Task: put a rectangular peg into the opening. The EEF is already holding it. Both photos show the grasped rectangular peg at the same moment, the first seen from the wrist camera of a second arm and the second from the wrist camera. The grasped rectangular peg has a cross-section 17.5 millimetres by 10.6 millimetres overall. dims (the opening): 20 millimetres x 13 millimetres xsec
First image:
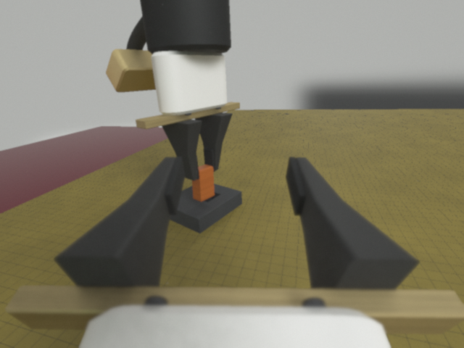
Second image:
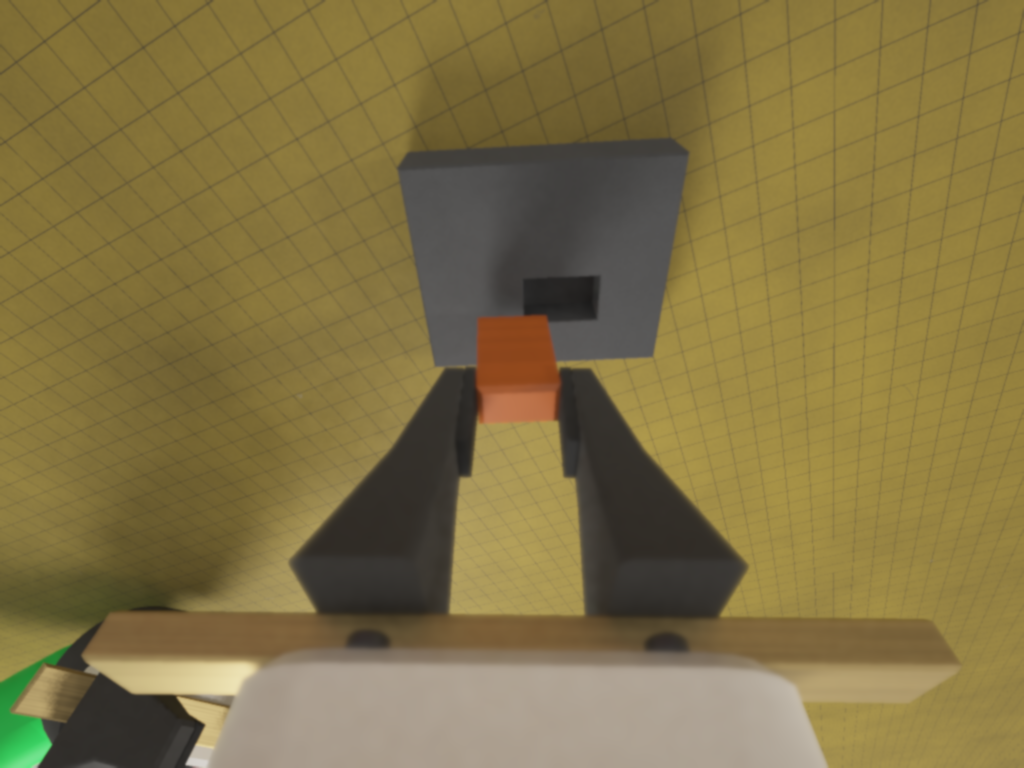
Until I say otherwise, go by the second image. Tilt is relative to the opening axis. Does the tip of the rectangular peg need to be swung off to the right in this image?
Yes.
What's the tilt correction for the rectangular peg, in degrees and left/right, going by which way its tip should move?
2° right
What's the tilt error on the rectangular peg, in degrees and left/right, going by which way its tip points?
2° left
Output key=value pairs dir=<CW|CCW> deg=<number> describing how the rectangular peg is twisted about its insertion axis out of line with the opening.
dir=CW deg=2
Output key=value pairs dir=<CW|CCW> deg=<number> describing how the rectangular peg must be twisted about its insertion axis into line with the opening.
dir=CCW deg=2
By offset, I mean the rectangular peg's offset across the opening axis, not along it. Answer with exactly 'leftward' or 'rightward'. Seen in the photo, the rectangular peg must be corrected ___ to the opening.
rightward
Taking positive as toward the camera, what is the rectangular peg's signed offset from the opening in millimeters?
-4.6 mm
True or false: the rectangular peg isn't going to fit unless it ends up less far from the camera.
True
